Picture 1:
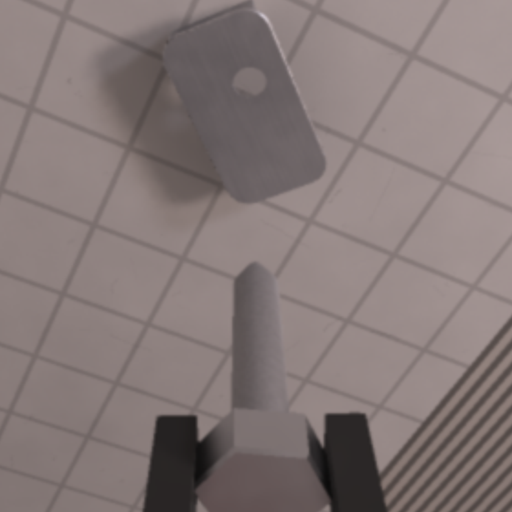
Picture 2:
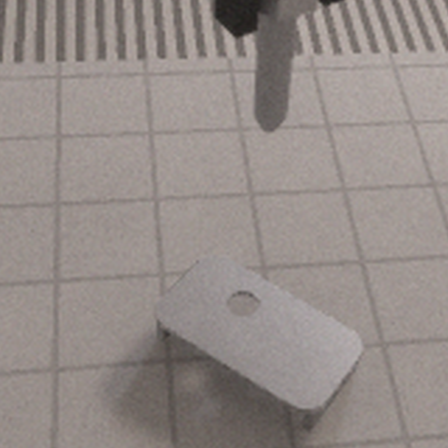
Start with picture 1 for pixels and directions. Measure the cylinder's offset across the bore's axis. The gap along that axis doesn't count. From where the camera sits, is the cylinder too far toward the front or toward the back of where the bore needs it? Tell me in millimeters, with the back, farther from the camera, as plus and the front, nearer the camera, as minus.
+7 mm
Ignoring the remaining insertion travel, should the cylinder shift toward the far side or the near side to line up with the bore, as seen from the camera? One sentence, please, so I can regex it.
It should shift toward the near side.
